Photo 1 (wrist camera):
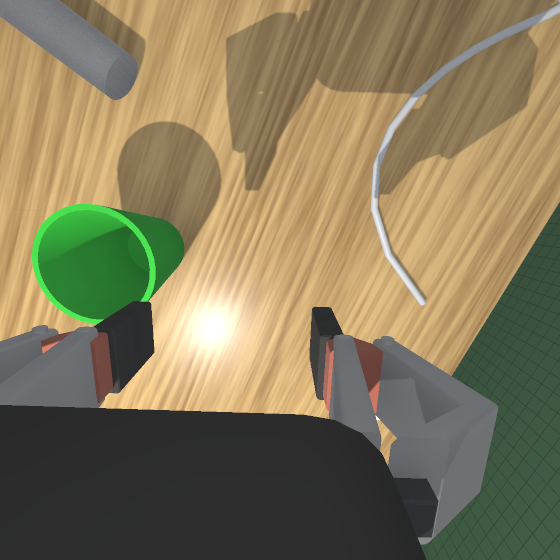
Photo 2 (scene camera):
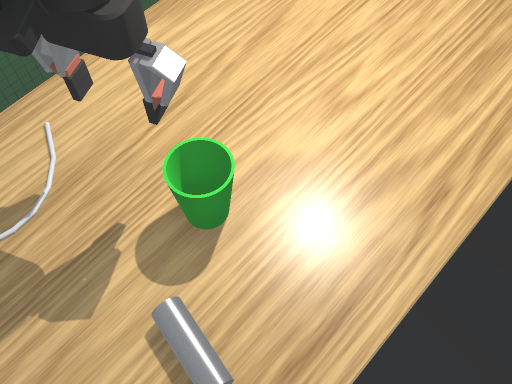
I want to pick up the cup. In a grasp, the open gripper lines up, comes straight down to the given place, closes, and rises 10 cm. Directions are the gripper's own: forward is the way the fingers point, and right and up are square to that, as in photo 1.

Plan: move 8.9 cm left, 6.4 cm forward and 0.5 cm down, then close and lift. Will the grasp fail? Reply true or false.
false
